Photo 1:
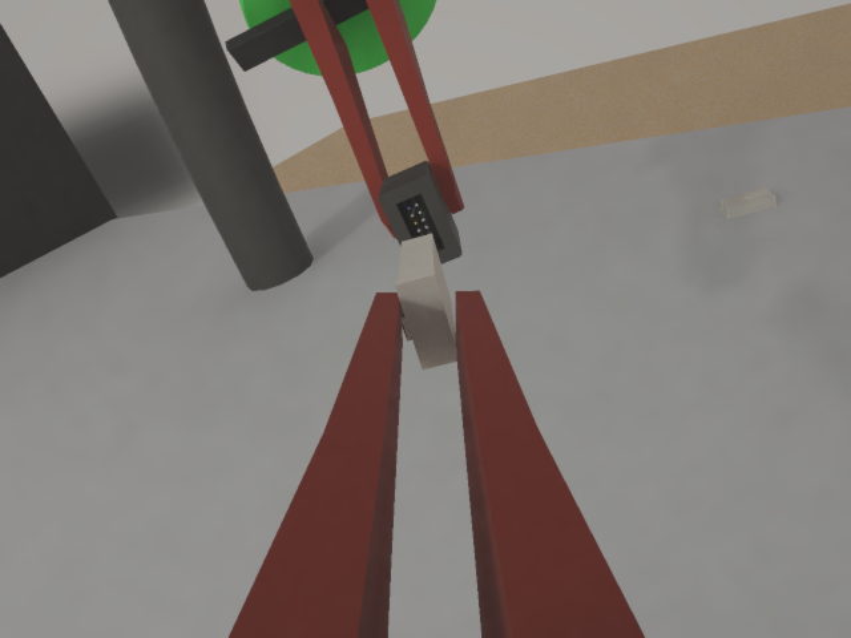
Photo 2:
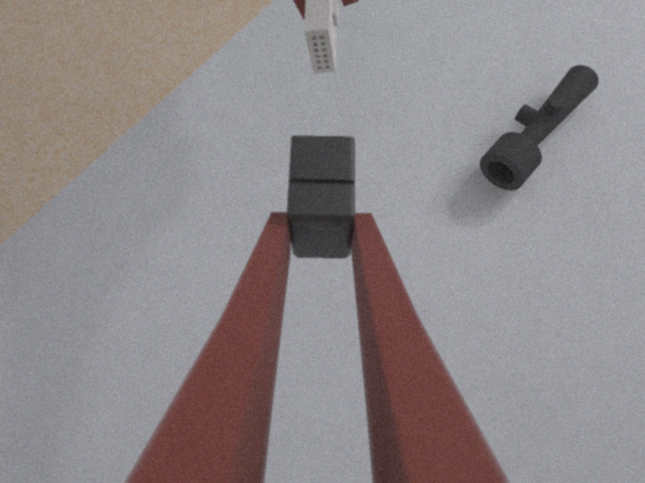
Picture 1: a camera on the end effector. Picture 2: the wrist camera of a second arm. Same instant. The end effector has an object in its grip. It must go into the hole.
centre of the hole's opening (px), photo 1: [421, 226]
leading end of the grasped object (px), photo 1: [427, 271]
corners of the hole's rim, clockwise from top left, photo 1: [396, 204], [420, 193], [445, 248], [421, 258]
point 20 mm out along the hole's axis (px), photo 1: [421, 247]
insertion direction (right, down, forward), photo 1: [-0.01, -0.42, 0.91]
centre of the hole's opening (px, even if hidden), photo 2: [323, 164]
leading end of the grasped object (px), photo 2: [320, 53]
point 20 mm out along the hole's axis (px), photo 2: [324, 106]
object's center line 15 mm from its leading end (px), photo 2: [321, 18]
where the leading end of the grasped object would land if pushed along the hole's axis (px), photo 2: [317, 163]
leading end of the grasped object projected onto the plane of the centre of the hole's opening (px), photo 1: [425, 224]
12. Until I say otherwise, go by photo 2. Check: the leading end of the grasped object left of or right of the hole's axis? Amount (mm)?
1.7 mm left
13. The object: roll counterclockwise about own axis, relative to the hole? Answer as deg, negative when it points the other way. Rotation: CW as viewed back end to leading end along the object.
-8
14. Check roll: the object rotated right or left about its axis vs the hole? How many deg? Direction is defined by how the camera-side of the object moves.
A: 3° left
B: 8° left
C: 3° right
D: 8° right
B
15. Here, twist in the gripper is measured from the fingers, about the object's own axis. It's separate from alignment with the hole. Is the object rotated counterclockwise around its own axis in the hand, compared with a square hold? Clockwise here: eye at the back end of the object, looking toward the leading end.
yes
